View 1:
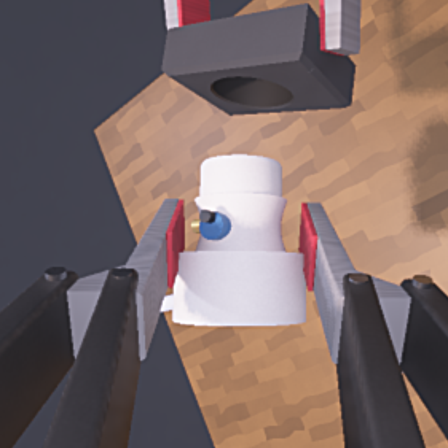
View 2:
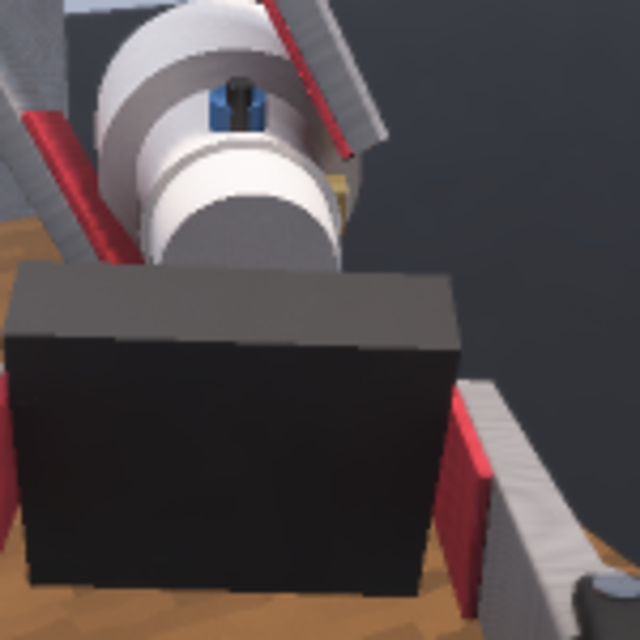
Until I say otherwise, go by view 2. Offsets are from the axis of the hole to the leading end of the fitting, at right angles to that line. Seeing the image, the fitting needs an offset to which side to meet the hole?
The right
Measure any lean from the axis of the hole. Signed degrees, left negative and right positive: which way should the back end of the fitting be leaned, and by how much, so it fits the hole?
+6°
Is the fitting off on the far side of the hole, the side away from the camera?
No
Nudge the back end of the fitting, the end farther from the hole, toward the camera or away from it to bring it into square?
Toward the camera
